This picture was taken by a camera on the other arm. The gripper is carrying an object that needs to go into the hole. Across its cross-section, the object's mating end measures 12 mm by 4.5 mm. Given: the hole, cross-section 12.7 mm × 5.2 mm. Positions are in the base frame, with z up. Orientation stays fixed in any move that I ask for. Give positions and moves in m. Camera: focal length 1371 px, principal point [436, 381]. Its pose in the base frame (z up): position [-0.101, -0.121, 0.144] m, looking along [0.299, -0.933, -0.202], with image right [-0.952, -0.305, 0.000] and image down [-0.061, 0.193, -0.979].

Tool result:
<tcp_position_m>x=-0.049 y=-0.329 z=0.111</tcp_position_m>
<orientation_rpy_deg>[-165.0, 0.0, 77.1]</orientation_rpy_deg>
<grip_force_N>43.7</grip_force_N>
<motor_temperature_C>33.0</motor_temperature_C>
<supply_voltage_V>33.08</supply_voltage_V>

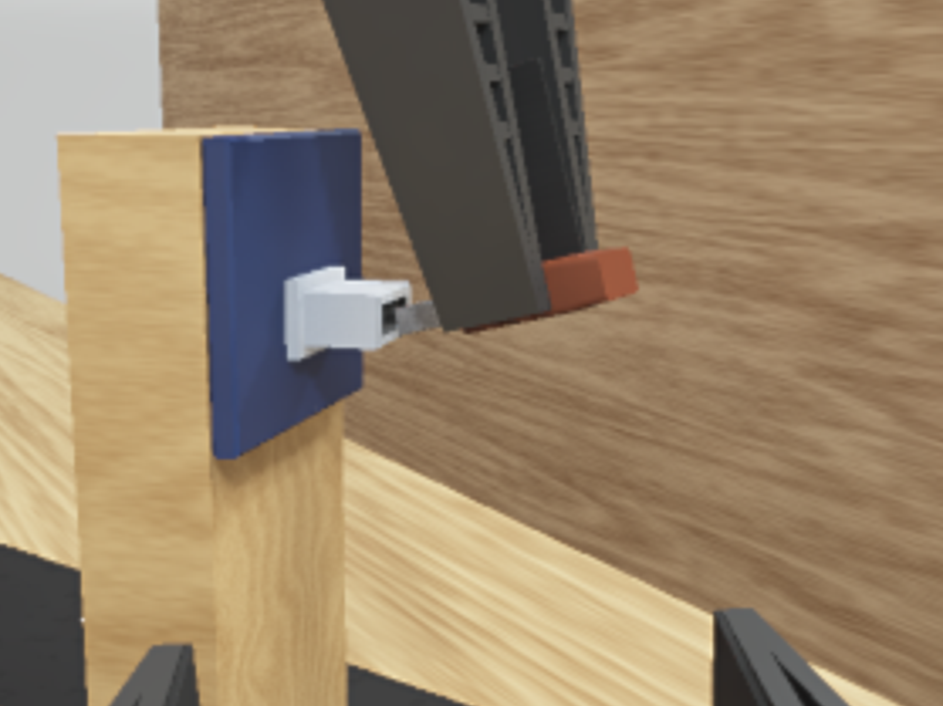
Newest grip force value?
43.7 N
